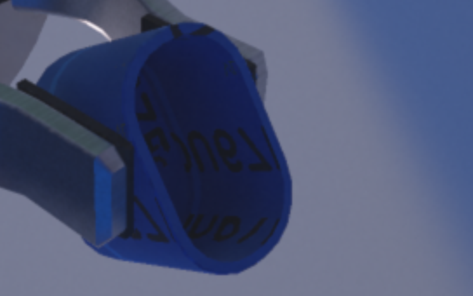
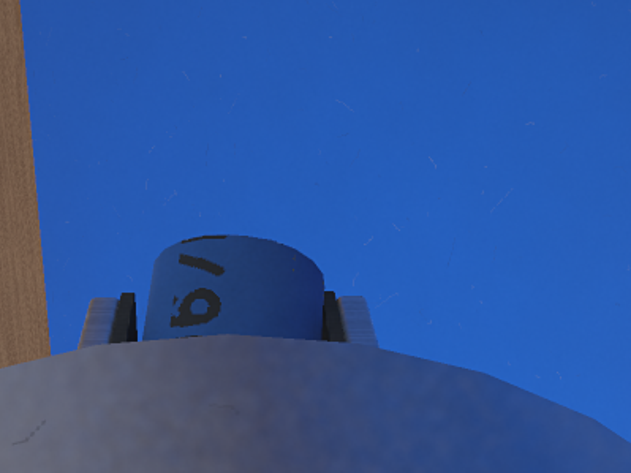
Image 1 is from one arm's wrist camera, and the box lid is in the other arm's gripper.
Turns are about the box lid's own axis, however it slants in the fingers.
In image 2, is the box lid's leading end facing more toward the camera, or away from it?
Away
